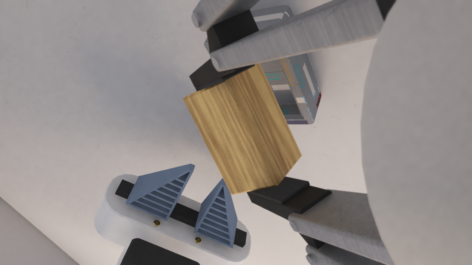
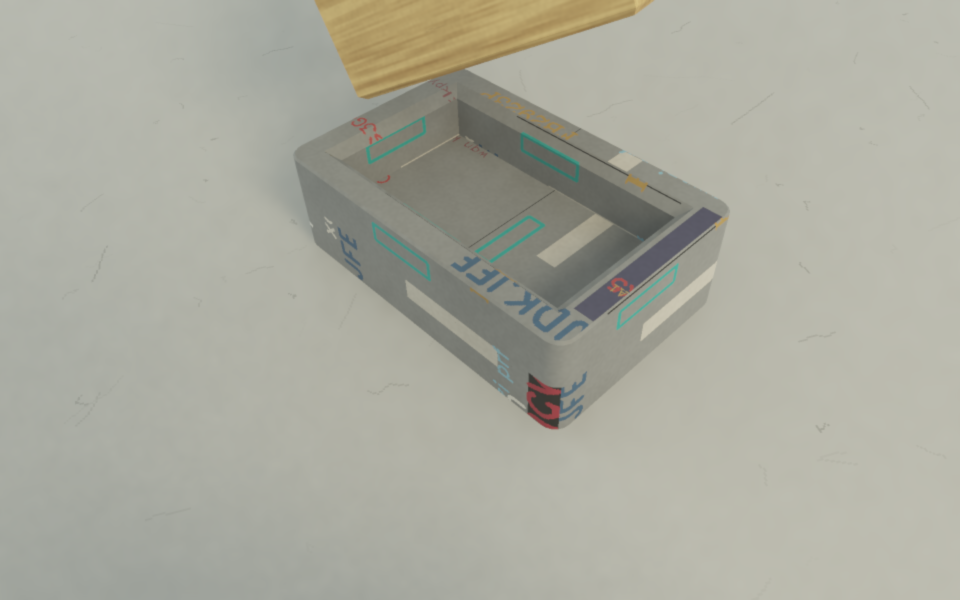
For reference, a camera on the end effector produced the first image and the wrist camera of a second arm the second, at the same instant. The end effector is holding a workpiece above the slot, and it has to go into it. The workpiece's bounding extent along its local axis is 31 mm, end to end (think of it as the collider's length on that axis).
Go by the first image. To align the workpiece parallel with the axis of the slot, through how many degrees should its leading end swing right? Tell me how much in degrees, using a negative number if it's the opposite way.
-16
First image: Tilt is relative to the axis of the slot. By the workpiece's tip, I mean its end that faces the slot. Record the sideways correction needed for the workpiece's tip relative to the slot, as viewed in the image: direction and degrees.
Left, 16°
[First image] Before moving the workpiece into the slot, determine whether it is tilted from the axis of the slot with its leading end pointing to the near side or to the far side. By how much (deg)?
Far side, 24°
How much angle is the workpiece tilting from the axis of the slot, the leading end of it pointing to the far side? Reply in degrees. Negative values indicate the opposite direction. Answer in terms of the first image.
24
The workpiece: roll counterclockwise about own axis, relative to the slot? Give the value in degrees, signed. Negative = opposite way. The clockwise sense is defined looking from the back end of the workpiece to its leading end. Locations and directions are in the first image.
17
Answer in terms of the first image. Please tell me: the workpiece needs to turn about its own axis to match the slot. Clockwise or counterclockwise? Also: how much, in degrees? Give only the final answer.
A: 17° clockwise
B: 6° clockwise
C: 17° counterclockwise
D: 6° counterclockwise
A
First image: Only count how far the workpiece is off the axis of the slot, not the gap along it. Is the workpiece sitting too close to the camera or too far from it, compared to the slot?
Too close
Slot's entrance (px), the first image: (261, 85)
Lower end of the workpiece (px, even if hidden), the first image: (259, 116)
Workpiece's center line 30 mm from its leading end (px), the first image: (229, 140)
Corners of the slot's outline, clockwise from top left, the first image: (218, 51), (269, 45), (300, 117), (255, 117)
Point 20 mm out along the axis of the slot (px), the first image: (250, 114)
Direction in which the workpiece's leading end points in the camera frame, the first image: [0.48, -0.39, 0.78]
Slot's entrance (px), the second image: (499, 177)
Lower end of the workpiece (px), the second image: (522, 37)
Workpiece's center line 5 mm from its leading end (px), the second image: (511, 5)
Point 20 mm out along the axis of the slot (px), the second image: (497, 71)
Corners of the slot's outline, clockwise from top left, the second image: (339, 151), (456, 89), (676, 207), (557, 298)
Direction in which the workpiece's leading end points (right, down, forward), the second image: [0.37, 0.85, 0.38]
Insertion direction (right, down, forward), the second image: [0.03, 0.69, 0.72]
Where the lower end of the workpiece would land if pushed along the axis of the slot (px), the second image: (521, 158)
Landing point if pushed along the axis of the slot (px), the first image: (272, 83)
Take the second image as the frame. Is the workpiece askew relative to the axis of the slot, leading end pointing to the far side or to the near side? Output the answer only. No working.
Near side
